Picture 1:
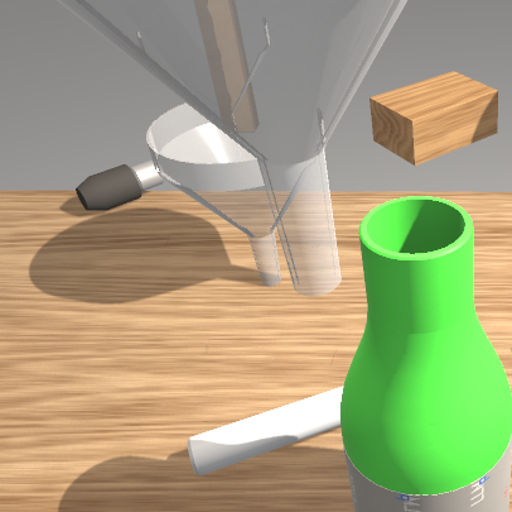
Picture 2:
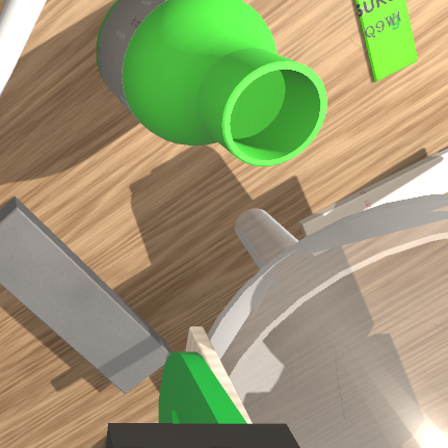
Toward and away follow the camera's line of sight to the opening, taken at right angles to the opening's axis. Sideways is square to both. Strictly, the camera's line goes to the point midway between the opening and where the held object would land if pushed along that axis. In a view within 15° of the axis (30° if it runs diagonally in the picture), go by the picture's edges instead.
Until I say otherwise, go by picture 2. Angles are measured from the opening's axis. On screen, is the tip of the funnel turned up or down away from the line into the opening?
up
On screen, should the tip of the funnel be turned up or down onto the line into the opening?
down
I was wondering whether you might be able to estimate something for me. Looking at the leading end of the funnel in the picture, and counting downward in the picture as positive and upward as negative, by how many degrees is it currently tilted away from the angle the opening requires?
-2°
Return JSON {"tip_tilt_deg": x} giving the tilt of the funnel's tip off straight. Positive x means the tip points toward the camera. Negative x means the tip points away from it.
{"tip_tilt_deg": -2}
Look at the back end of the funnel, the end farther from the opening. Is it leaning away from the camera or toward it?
Toward it
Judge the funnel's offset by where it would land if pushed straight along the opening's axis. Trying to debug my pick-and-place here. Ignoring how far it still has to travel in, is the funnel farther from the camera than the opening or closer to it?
Farther
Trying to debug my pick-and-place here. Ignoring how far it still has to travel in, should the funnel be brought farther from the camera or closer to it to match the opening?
Closer
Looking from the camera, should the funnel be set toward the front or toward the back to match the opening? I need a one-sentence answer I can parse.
It should be set toward the front.
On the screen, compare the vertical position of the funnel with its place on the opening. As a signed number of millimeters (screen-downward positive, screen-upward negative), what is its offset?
+20 mm
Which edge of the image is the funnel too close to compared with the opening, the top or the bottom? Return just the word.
bottom
